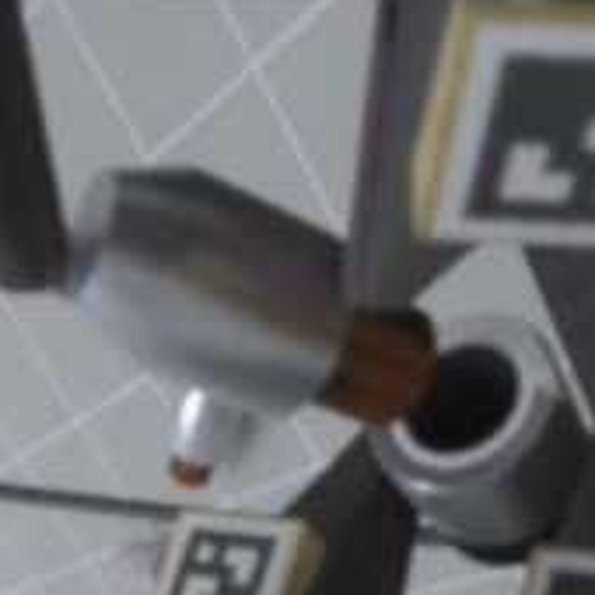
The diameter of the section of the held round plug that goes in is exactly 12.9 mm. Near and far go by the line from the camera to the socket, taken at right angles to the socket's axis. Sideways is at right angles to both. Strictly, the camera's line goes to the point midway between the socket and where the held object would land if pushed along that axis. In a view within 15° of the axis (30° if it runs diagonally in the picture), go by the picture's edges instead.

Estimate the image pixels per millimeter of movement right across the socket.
9.7

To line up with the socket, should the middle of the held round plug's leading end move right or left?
Right

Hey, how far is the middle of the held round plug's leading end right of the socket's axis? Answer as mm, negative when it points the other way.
-3

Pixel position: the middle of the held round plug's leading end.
(411,375)

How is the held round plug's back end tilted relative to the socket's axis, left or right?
Left

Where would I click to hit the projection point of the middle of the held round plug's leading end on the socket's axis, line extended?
(443,372)

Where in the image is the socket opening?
(459,399)

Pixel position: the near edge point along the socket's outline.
(489,443)

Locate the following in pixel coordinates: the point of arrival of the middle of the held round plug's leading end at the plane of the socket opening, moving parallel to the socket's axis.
(428,401)

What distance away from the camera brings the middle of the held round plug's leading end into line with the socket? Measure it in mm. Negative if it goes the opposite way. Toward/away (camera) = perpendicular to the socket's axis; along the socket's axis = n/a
-2

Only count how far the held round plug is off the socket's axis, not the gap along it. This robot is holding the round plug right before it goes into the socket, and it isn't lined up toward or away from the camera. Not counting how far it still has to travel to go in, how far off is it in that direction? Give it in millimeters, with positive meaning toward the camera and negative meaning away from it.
-2 mm

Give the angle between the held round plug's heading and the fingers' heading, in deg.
59°

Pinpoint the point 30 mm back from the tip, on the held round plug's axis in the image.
(156,267)

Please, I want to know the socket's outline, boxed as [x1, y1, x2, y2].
[401, 342, 521, 456]

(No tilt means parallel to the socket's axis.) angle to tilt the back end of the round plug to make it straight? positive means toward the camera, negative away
+15°

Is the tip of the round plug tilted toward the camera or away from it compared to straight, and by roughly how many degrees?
Toward the camera, 15°

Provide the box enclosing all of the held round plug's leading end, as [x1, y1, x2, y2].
[384, 333, 438, 417]
